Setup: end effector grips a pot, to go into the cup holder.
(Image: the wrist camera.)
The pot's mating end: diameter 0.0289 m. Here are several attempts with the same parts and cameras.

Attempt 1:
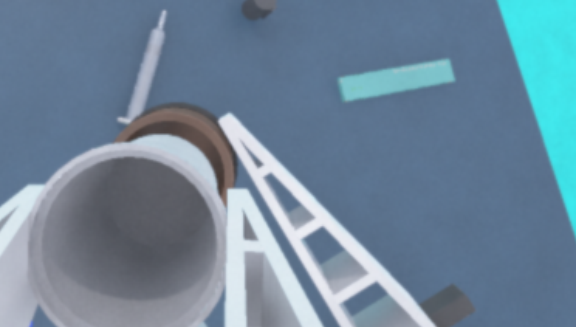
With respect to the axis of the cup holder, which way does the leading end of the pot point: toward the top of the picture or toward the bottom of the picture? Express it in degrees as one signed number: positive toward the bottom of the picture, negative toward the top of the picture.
0
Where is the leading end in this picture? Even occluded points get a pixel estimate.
(160, 191)
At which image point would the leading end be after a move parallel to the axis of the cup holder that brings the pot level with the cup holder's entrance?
(168, 178)

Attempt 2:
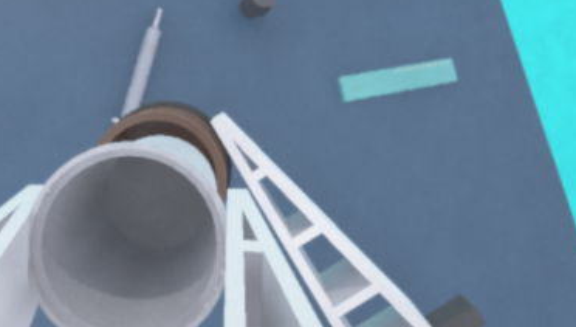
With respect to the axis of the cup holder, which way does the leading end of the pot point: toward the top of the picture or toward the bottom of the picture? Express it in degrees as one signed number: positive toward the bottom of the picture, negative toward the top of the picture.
0
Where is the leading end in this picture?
(159, 193)
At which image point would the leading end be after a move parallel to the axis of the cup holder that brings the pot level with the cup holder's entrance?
(163, 187)

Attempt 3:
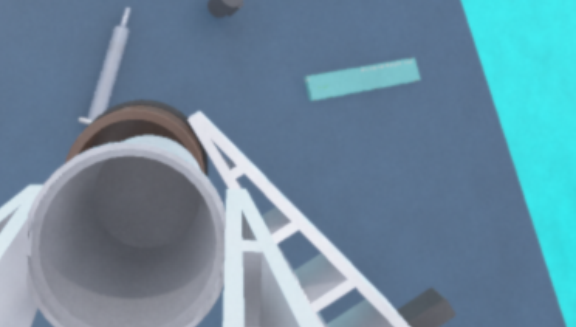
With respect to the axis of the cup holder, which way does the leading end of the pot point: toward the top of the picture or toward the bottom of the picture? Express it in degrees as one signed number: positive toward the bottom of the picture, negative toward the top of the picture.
0
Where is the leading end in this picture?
(148, 193)
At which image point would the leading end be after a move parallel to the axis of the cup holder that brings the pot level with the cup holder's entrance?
(150, 187)
